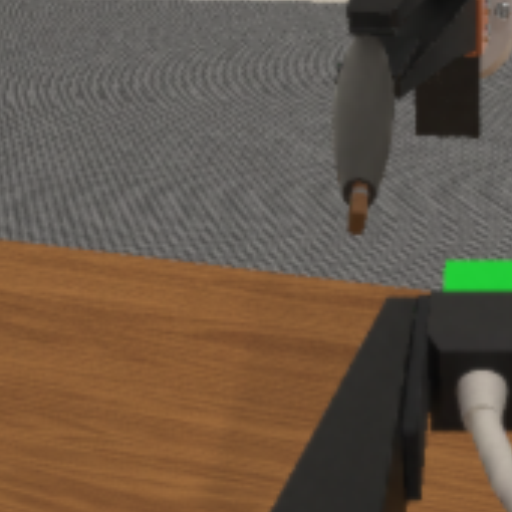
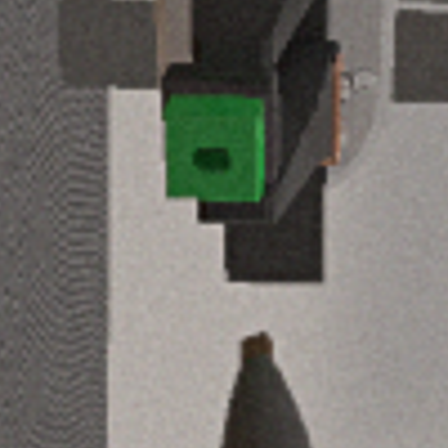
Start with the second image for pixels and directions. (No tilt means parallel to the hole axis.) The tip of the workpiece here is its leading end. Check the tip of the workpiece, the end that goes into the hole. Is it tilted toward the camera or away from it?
Toward the camera
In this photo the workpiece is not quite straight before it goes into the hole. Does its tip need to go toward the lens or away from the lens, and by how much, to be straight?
Away from the lens, 3°
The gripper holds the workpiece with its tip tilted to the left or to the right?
The tip is tilted to the left.
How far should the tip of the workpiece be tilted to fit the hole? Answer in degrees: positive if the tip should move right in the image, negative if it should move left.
+7°
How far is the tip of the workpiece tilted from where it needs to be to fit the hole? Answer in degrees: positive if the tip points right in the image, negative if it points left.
-7°
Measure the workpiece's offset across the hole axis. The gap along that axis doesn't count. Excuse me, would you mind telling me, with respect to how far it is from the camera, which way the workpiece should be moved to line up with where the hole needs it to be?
Nearer the camera
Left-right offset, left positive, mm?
-10.4 mm
